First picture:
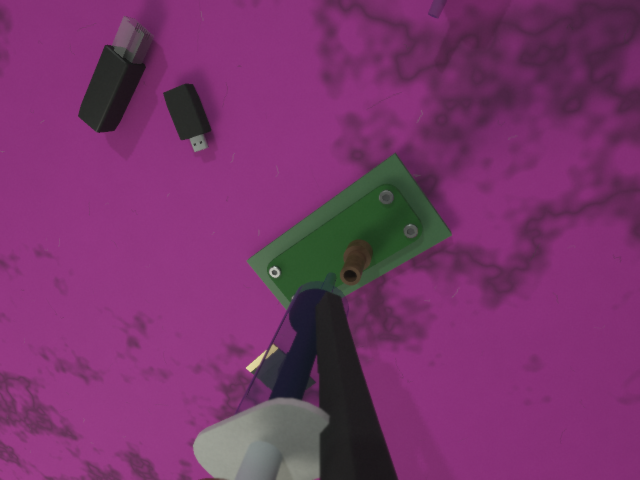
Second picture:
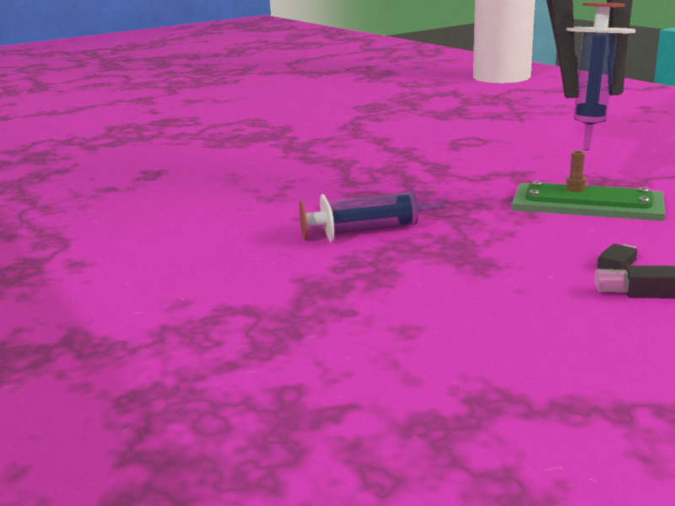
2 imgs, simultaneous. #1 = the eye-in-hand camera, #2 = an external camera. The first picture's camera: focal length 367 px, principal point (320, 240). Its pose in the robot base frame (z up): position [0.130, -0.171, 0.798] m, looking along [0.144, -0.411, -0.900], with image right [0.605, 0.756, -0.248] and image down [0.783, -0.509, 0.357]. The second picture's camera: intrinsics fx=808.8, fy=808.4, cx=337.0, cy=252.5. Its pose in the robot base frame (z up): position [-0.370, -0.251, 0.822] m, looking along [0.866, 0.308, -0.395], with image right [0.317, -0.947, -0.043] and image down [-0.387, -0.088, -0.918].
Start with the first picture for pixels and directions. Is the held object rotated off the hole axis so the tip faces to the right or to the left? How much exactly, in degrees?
3° left

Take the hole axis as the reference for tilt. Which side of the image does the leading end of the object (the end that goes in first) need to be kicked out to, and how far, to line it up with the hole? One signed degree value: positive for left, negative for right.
-3°

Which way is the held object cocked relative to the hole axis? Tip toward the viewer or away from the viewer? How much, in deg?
4° toward

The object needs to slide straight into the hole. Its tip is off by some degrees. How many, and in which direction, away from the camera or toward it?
4 degrees, toward the camera.
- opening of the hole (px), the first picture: (350, 276)
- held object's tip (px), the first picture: (331, 276)
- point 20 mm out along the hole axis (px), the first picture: (340, 300)
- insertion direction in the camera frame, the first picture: [0.25, -0.36, 0.90]
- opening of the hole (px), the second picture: (578, 152)
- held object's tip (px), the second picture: (586, 149)
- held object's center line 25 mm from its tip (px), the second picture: (590, 111)
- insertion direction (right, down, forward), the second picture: [0.04, 0.92, 0.40]
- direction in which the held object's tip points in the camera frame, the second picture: [-0.01, 0.94, 0.34]
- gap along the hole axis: 3 mm
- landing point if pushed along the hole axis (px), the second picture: (586, 154)
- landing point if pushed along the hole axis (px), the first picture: (333, 273)

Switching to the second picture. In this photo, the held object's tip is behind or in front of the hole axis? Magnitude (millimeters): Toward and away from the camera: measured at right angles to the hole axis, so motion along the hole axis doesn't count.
5 mm in front

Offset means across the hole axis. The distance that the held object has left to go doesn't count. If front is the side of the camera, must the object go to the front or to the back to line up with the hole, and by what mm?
To the back, 5 mm.

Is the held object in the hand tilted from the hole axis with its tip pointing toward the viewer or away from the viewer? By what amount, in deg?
4° toward
